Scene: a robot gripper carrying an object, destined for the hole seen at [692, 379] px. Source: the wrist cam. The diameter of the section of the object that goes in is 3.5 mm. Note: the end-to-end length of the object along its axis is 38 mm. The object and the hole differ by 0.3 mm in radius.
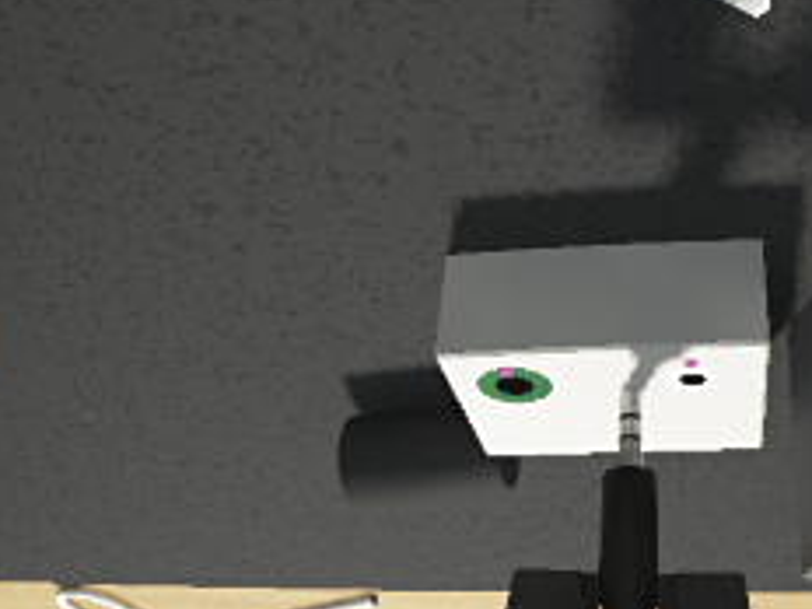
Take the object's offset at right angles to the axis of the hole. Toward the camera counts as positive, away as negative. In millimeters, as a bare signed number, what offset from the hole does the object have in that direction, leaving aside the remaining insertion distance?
-4
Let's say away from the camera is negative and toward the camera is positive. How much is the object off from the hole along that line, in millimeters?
-4 mm
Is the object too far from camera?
Yes
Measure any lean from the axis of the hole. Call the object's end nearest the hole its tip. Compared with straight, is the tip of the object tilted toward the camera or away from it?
The tip is tilted 4° away from the camera.
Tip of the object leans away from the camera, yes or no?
Yes
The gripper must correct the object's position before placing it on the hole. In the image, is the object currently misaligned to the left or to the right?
To the left
